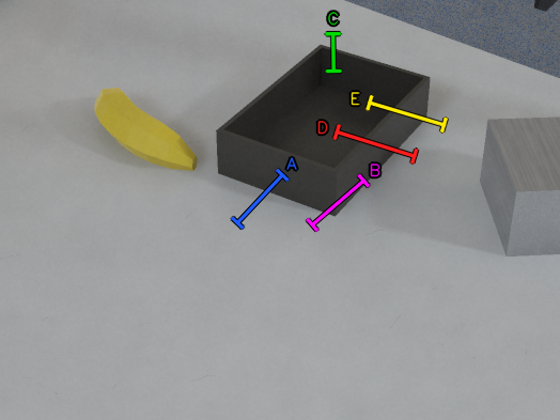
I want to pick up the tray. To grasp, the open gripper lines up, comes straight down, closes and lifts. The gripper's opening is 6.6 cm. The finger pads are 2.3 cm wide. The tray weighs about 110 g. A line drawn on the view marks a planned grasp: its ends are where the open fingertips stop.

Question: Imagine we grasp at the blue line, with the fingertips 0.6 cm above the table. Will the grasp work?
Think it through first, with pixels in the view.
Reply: Open fingertips: (237, 222) and (282, 175)
Way in: clear.
The fingers overlap it by 3.3 cm from their tips.
Width at the pads: 0.3 cm
Once gripped, the pads press on it head-on.
Weight: about 110 g
Center of mass: (327, 130), 7.6 cm horizontally from the middle of where it's gripped
The pads can hold that.
Answer: Yes.
